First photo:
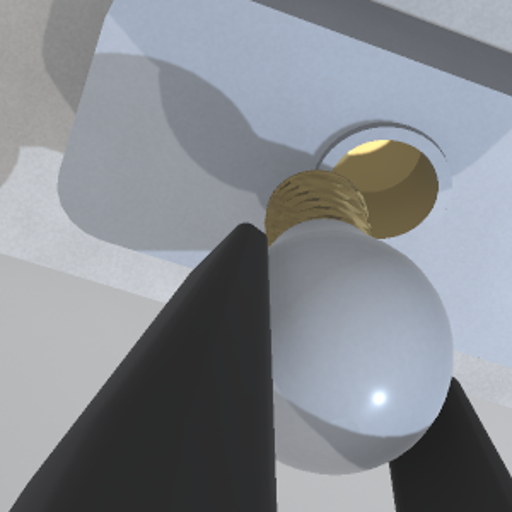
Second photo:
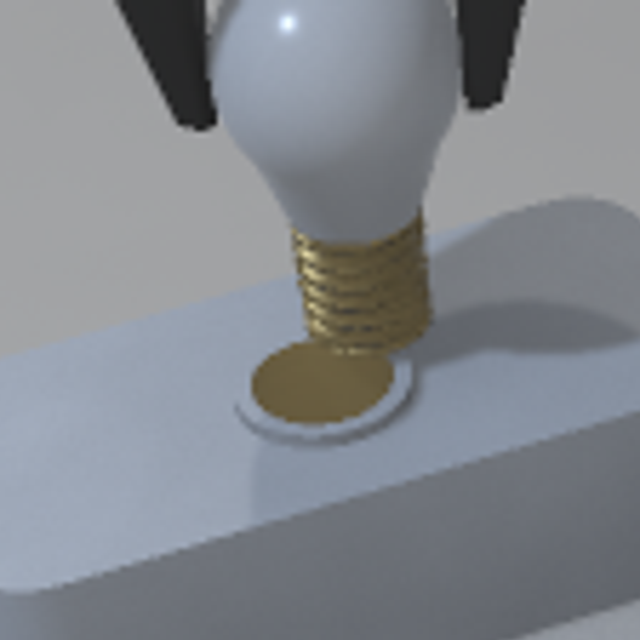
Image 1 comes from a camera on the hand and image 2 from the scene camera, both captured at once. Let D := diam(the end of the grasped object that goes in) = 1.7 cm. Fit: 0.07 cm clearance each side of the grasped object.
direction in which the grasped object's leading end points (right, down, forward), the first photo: [0.00, -0.46, 0.89]
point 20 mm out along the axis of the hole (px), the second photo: (302, 243)
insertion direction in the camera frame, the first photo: [0.00, -0.46, 0.89]
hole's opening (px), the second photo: (322, 380)
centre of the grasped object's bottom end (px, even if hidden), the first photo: (315, 212)
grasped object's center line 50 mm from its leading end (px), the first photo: (340, 424)
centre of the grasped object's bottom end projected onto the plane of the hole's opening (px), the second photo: (371, 332)
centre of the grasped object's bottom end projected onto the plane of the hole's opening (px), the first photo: (315, 208)
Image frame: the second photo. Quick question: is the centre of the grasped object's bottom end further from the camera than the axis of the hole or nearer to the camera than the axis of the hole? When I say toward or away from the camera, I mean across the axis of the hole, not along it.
further
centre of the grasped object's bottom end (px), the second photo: (369, 321)
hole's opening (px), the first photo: (382, 190)
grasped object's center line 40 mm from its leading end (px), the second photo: (332, 34)
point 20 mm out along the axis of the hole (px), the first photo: (399, 254)
